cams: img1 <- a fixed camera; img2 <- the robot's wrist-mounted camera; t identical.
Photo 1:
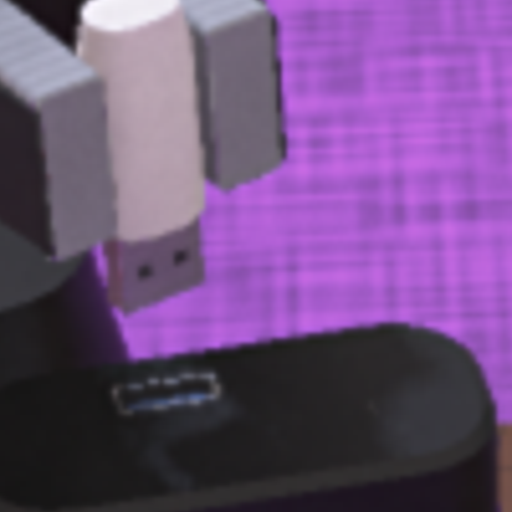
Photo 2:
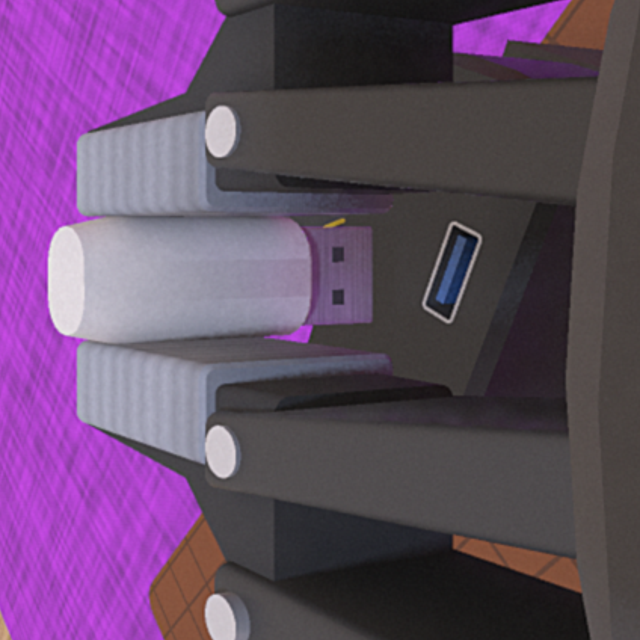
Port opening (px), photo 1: (166, 393)
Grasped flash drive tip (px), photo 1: (157, 292)
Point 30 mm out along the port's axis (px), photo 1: (148, 199)
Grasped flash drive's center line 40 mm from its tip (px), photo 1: (132, 23)
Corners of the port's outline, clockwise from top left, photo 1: (116, 389), (210, 375), (216, 396), (121, 410)
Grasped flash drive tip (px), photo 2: (360, 274)
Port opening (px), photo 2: (451, 272)
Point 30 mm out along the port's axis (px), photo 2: (270, 276)
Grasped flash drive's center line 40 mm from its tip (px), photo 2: (84, 280)
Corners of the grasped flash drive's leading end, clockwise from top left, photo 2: (347, 227), (373, 227), (373, 322), (347, 320)
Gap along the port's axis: 16 mm
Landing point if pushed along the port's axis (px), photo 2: (451, 272)
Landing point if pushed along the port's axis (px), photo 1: (166, 393)
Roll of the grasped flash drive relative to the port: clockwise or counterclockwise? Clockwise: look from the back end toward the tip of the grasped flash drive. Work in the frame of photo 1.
Counterclockwise
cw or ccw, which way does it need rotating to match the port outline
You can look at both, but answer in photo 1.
cw
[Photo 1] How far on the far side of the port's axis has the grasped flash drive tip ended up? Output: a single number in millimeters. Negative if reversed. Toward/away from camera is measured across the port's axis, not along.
0
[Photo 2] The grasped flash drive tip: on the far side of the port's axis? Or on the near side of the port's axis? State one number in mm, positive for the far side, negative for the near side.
0
